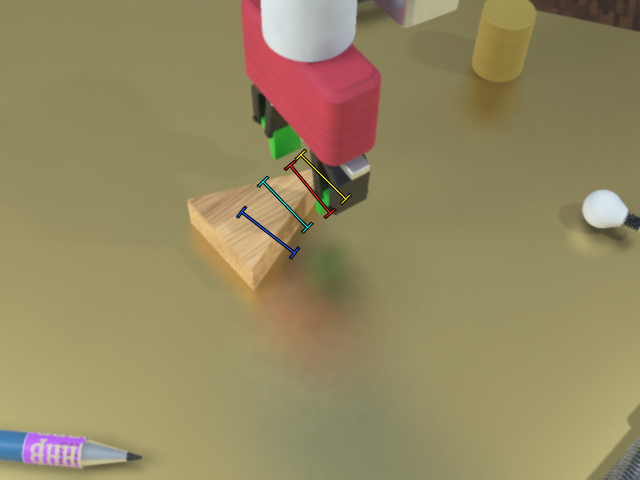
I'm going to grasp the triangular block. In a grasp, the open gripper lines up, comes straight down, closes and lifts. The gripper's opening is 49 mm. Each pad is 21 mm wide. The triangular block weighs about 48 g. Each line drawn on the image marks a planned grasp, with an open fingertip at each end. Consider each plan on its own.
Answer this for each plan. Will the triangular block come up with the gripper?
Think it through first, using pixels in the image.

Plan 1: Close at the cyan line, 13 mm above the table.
Open fingertips: (263, 181) and (307, 227)
Way in: clear.
The fingers overlap it by 13 mm from their tips.
Width at the pads: 35 mm
Once gripped, the pads press on it about 20° from head-on.
Weight: about 48 g
Center of mass: (256, 221), 23 mm horizontally from the middle of where it's gripped
The pads can hold that.
Answer: Yes.

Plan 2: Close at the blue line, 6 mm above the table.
Open fingertips: (241, 212) and (294, 252)
Way in: a finger hits the triangular block at (222, 199).
Answer: No.
